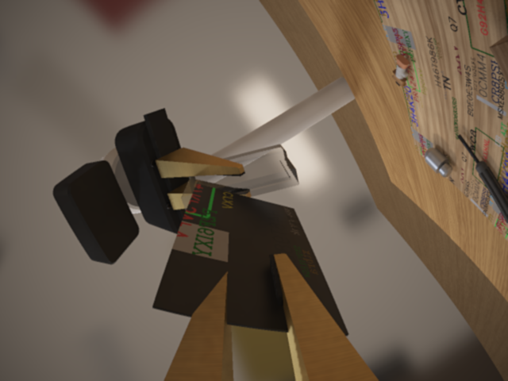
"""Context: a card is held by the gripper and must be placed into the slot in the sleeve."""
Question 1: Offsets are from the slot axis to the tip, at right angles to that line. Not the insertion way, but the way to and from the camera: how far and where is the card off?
3.4 mm too far from the camera
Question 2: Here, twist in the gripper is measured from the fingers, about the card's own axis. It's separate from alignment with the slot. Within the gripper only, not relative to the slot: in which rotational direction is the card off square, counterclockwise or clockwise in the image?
Clockwise
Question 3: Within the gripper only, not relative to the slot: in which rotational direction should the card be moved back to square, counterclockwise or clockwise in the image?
Counterclockwise
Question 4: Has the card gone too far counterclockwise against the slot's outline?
No
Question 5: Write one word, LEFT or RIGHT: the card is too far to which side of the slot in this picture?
RIGHT
